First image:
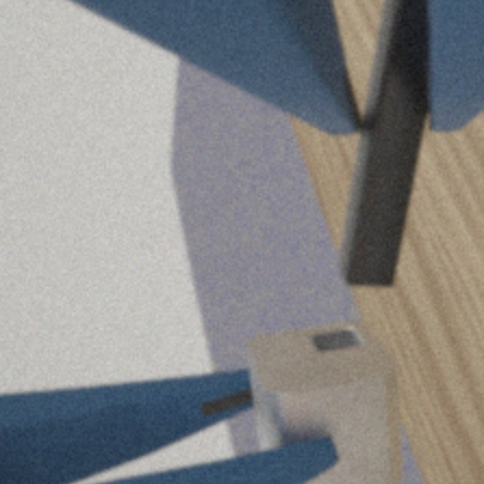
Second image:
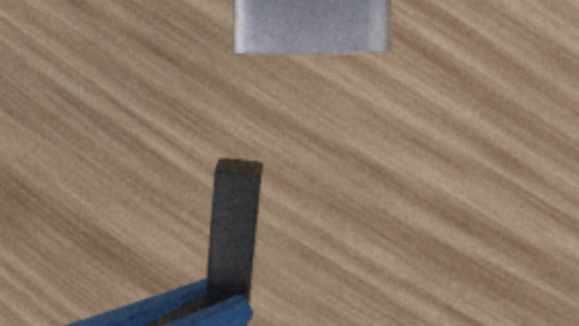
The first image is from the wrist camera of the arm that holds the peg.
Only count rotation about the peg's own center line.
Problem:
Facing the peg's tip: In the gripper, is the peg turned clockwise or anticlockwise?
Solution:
clockwise

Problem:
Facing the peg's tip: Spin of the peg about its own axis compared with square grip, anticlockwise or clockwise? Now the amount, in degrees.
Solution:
17 degrees clockwise

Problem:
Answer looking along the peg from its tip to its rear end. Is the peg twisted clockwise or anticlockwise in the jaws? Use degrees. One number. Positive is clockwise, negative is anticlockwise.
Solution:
17

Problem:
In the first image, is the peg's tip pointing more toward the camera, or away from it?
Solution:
away
